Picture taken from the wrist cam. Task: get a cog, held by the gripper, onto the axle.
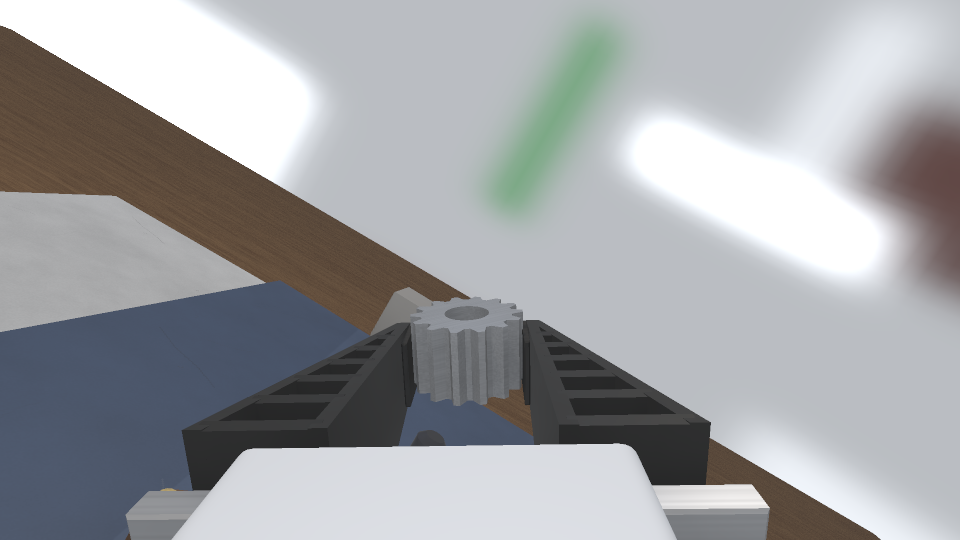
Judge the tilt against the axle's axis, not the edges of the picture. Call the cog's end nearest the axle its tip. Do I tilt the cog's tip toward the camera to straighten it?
Yes.

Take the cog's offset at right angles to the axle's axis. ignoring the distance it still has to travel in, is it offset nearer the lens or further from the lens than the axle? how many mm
further from the lens, 1.2 mm

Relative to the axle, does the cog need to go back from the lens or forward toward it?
Forward toward the lens, 1.2 mm.

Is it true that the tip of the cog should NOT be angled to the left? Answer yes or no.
no

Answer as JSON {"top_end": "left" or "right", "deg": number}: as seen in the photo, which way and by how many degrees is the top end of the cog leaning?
{"top_end": "left", "deg": 30.3}

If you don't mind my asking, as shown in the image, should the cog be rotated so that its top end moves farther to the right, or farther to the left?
Its top end should move 30.3° farther to the right.
